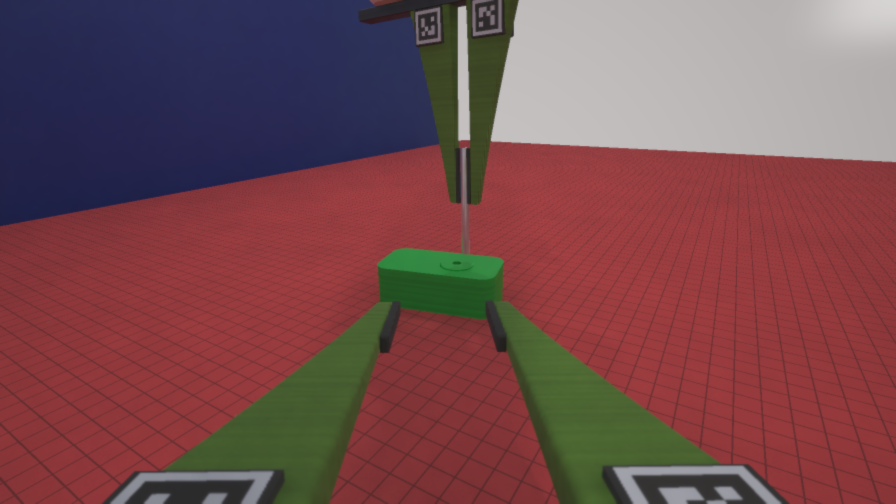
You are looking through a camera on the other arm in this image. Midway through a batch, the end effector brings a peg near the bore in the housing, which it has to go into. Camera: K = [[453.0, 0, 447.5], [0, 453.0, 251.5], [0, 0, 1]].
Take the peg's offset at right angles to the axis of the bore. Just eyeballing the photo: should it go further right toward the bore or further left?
It should go further left.

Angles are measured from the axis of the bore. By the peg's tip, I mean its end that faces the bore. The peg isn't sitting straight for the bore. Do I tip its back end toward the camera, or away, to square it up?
Toward

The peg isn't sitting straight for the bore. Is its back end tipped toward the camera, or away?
Away

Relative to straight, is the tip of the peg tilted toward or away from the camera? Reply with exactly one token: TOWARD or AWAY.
TOWARD
